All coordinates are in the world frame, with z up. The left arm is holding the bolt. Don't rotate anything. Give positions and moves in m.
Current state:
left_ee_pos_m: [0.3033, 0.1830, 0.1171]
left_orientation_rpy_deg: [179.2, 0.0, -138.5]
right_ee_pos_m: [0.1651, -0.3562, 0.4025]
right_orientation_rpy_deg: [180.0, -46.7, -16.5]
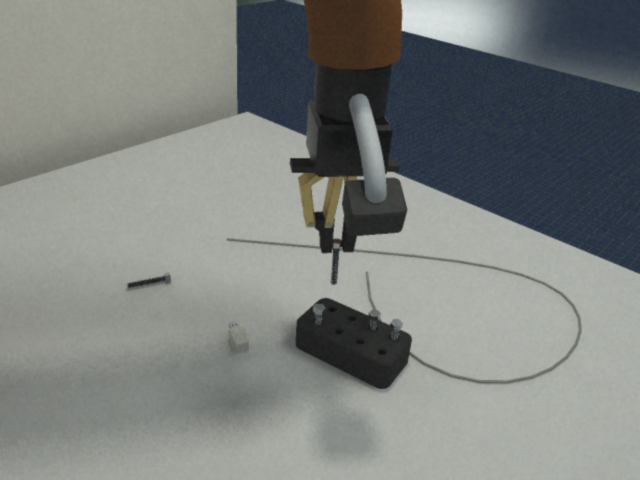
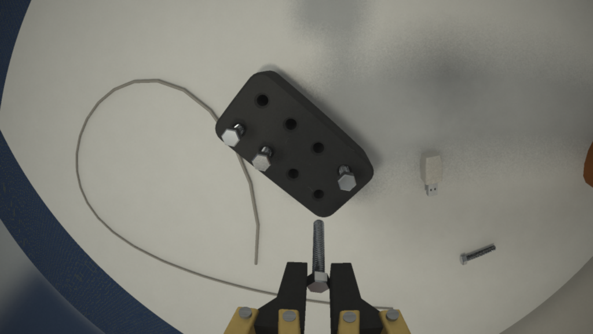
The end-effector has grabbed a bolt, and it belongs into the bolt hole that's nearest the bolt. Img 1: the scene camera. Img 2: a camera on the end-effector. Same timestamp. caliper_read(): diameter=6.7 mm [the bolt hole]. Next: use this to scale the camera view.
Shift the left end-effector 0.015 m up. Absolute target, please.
[0.3033, 0.1830, 0.1321]
